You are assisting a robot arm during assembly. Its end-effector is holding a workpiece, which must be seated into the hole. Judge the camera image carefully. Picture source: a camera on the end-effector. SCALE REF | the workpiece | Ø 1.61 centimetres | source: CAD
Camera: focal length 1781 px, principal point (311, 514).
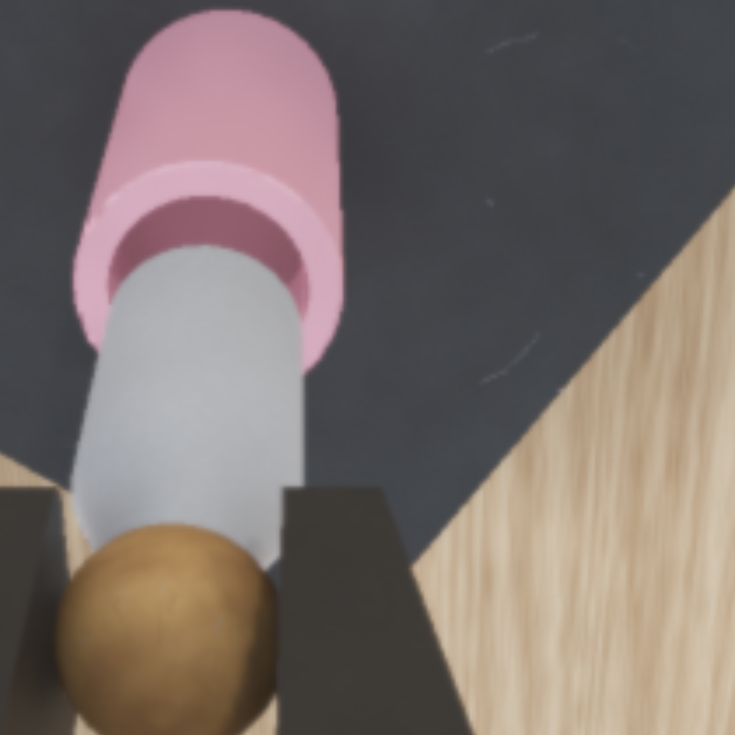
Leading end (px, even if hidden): (204, 334)
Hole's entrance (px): (208, 291)
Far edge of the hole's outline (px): (197, 380)
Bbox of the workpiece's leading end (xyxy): [113, 249, 296, 415]
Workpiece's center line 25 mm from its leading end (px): (187, 489)
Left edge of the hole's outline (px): (107, 278)
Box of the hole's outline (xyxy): [107, 195, 309, 381]
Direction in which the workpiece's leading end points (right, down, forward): [0.00, -0.52, 0.85]
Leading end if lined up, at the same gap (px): (195, 399)

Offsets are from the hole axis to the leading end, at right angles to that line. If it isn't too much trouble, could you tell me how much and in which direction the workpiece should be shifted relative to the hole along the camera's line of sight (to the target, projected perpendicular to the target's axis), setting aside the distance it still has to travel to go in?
6.1 mm away from the camera

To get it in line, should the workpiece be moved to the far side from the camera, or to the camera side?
To the far side from the camera, 6.1 mm.

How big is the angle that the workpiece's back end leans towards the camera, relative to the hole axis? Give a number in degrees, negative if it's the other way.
0.0
